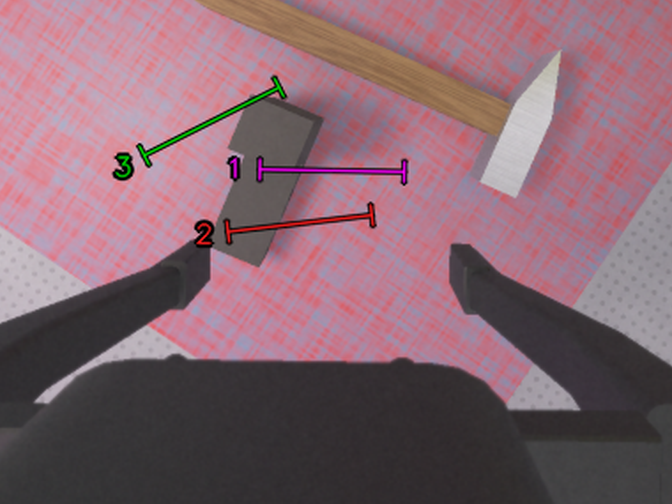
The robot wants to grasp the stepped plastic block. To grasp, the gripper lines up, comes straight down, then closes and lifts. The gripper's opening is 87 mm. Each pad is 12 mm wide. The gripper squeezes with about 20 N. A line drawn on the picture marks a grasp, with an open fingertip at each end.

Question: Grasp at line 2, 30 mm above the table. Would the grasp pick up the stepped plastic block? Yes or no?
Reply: No
